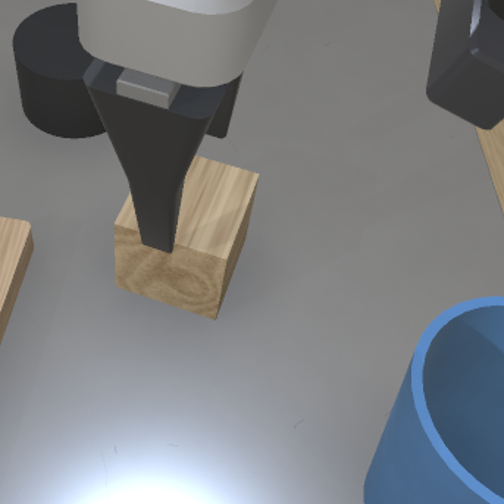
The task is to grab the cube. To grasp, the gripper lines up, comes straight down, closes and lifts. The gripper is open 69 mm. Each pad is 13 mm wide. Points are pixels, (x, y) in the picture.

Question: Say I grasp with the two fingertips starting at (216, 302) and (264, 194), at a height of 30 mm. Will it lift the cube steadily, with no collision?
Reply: Yes.
